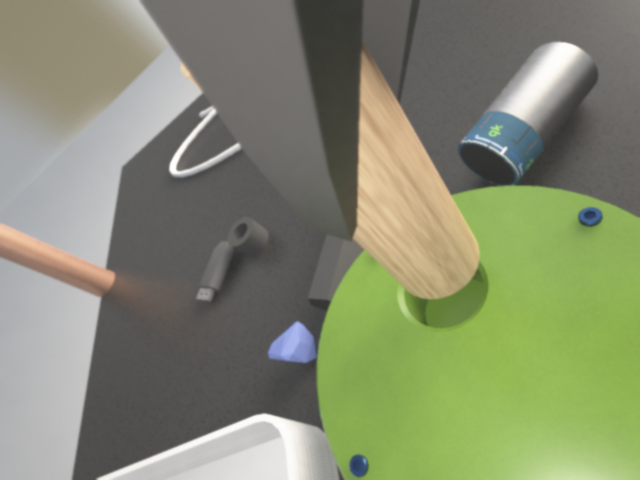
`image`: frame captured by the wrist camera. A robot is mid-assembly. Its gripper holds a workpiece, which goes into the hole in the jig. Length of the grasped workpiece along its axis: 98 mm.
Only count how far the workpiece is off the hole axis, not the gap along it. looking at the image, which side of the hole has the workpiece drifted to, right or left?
right
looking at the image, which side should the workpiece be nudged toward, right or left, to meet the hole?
left
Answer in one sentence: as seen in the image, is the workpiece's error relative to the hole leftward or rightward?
Its error is rightward.
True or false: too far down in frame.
False
